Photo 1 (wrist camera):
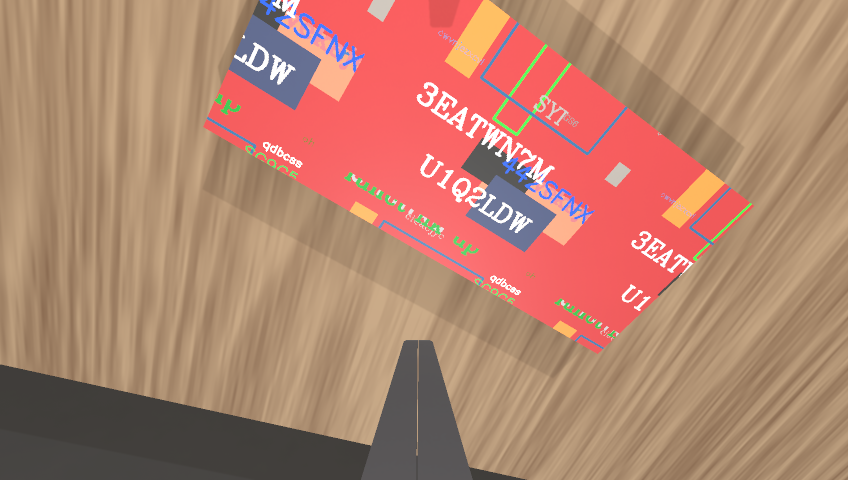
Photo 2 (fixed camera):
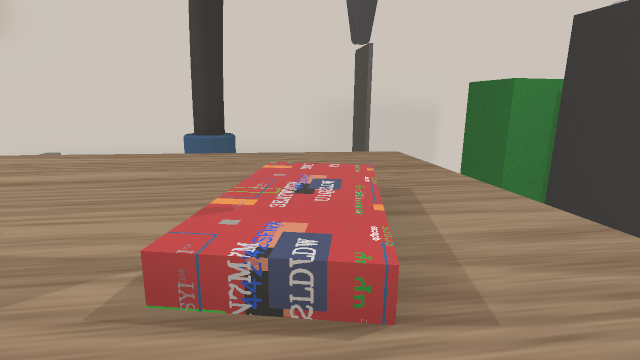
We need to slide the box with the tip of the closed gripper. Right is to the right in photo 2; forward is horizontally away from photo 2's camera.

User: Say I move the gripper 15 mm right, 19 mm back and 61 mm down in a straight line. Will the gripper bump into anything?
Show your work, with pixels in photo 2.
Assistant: Path of the gripper's tip: [360, 43] to [387, 160]
Height above the table: 110 mm to 49 mm
Nothing is in the way.
Answer: No.
